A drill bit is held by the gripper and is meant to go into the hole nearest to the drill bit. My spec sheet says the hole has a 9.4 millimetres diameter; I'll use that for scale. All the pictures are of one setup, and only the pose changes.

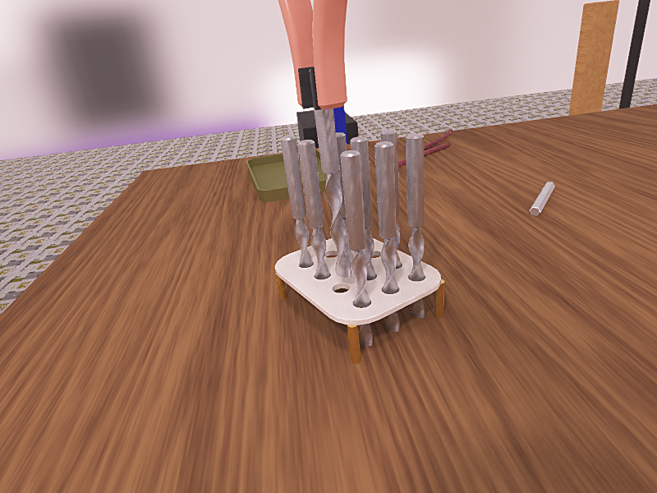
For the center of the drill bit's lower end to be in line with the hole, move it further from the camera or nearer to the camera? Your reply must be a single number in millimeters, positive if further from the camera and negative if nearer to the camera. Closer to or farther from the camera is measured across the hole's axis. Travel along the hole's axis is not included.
1.5
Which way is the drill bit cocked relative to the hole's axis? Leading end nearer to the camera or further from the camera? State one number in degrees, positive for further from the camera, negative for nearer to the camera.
-1
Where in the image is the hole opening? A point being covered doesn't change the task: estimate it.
[341, 288]
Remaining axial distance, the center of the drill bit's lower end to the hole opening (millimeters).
8.3 mm

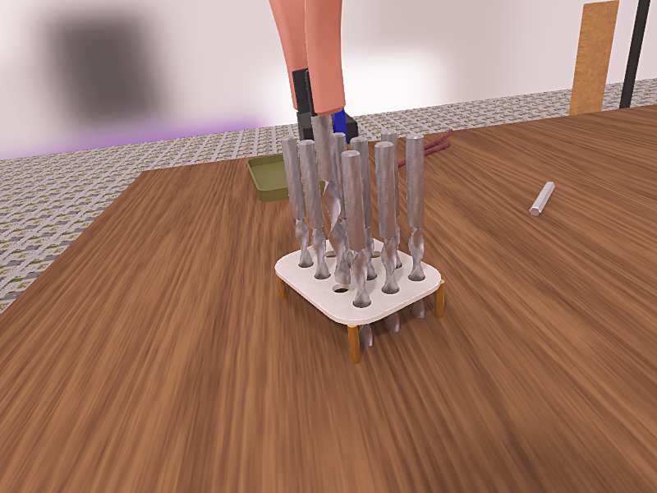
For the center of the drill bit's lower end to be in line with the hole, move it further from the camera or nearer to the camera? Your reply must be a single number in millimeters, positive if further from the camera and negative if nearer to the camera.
8.8
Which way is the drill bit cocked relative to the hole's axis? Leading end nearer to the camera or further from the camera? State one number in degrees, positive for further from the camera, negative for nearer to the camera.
3
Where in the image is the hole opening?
[341, 288]
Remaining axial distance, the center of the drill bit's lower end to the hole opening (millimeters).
8.7 mm

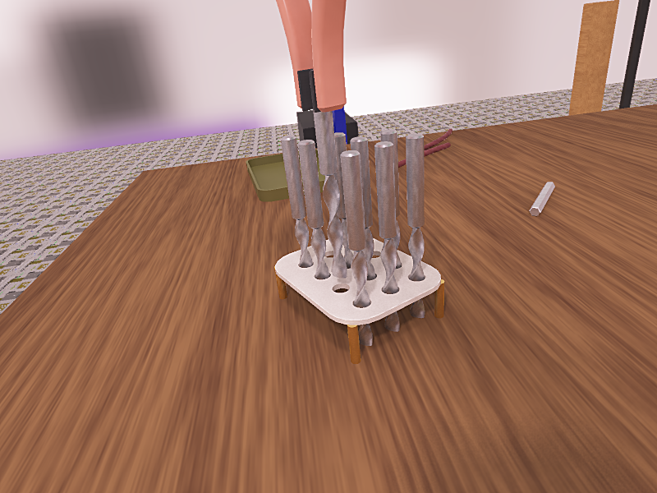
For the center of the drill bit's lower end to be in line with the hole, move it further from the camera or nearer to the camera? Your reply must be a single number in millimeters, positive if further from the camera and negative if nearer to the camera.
0.0
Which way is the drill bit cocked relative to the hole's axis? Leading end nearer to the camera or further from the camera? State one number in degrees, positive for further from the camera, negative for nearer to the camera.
0
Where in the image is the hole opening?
[341, 288]
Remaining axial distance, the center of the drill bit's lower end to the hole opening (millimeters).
7.4 mm

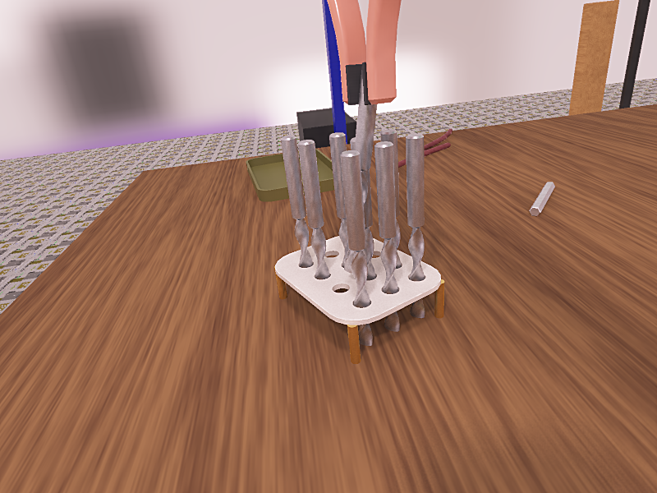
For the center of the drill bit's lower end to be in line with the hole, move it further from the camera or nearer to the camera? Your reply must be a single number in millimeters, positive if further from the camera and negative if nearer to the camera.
-1.9
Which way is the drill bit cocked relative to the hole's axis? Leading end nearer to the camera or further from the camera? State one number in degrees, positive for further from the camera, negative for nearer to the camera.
1
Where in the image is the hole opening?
[341, 288]
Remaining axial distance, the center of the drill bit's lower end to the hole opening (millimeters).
8.5 mm

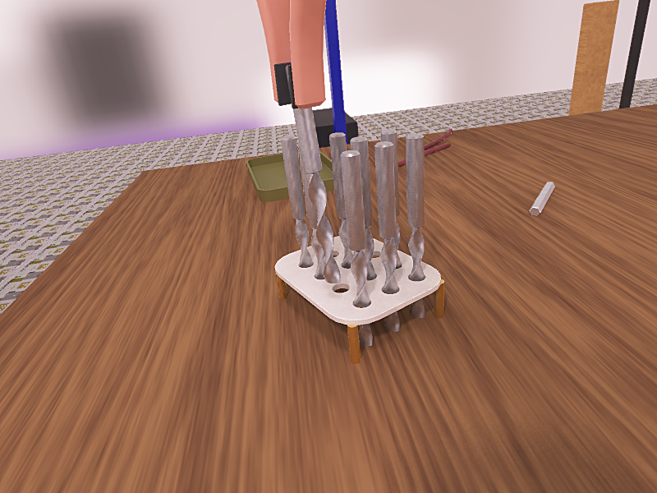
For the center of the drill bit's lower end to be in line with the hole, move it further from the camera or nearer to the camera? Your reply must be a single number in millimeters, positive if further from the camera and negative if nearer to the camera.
11.3
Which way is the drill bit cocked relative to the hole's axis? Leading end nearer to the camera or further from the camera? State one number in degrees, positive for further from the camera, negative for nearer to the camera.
-4
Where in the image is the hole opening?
[341, 288]
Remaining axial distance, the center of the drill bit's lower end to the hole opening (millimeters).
11.1 mm
